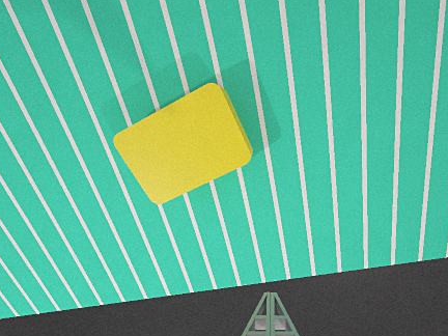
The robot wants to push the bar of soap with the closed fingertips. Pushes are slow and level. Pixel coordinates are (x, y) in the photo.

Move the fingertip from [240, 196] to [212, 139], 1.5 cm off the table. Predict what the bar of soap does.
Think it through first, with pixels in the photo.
In the photo, it goes mostly up.
The center of mass is at [187, 147].
The push's line passes right of the center of mass.
Pushing up, right of the center of mass, turns it counterclockwise.
Answer: It slides, and turns counterclockwise by about 25° (seen from above).
